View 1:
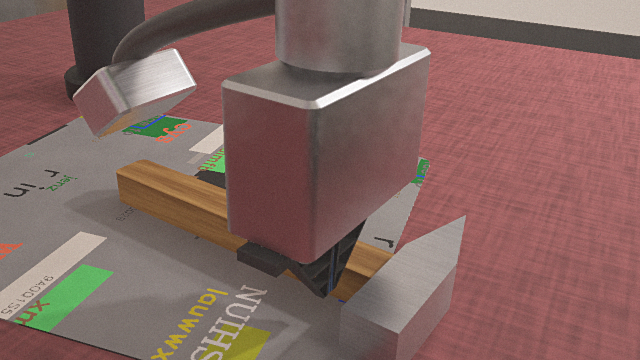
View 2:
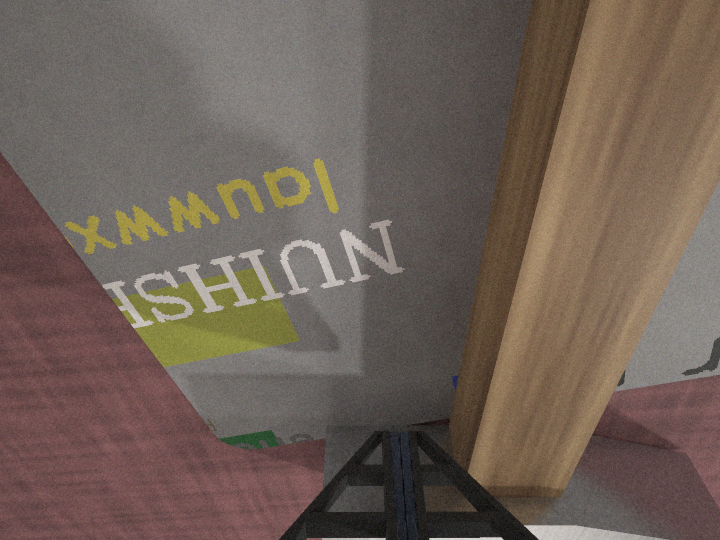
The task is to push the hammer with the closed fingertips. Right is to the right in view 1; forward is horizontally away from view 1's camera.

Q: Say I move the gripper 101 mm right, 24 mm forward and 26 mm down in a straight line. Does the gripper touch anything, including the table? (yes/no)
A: yes
